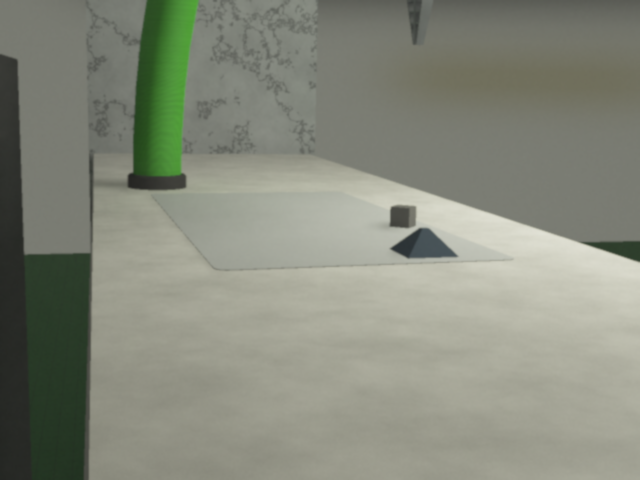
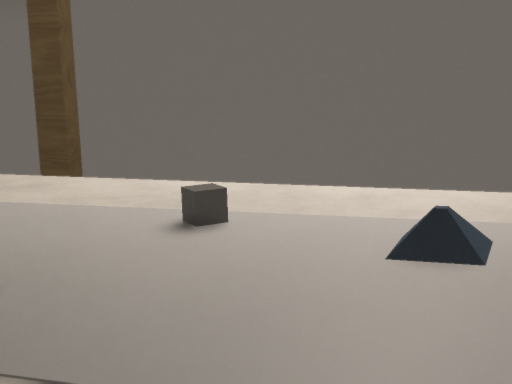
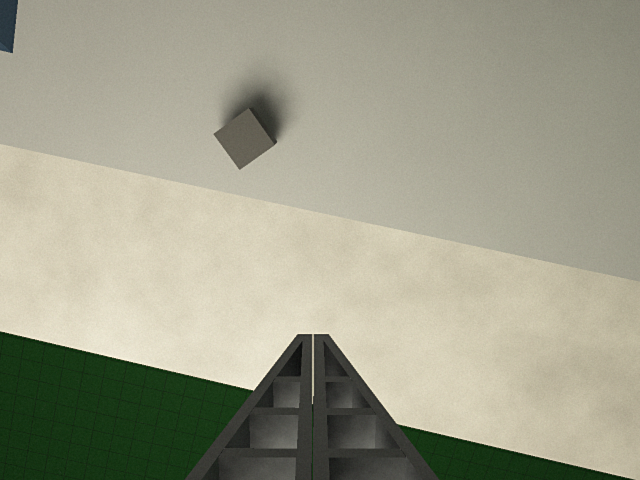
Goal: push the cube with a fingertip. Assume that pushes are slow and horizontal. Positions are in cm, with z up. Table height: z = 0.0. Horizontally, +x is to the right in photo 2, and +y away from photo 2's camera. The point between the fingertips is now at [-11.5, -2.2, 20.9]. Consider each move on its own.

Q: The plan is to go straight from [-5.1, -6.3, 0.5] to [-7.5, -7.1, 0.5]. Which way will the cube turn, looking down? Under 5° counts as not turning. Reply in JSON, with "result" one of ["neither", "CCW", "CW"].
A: {"result": "CW"}

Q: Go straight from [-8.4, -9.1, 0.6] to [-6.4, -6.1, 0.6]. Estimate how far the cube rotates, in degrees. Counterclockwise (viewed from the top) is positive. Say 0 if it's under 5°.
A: 52

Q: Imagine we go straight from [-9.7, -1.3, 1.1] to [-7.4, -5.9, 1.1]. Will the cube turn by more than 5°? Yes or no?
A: Yes

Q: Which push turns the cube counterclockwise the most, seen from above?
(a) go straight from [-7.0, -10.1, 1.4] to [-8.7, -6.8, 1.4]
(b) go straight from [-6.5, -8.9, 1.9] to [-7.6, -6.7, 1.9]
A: (b)

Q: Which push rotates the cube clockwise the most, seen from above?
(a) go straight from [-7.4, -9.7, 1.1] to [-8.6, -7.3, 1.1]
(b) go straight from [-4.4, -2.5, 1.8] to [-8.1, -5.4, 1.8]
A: (a)

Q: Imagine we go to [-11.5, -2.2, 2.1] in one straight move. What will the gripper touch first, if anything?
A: Nothing
